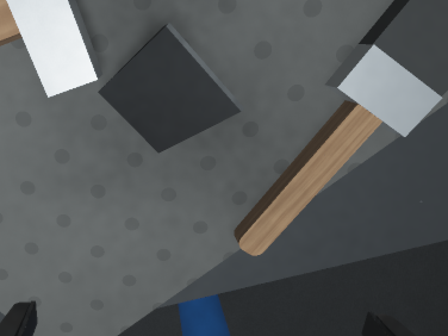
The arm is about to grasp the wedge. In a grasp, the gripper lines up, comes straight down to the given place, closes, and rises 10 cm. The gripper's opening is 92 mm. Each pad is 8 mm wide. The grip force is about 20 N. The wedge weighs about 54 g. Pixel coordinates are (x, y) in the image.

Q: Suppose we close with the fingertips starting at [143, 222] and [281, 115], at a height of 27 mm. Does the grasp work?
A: No.
